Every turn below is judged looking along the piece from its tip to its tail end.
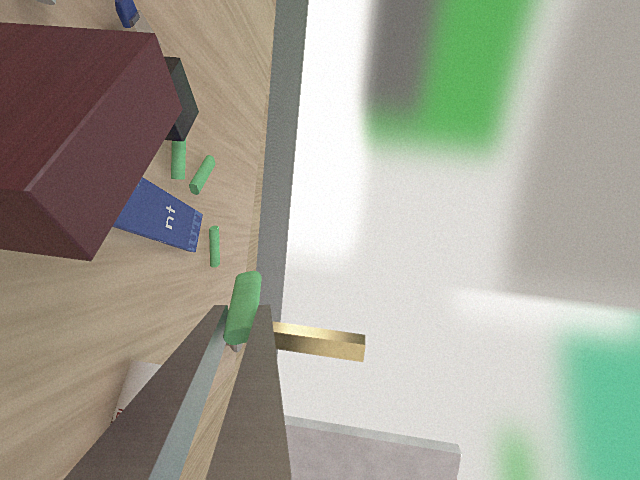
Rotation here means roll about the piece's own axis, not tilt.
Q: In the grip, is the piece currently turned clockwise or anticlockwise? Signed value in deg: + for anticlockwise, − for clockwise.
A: -11
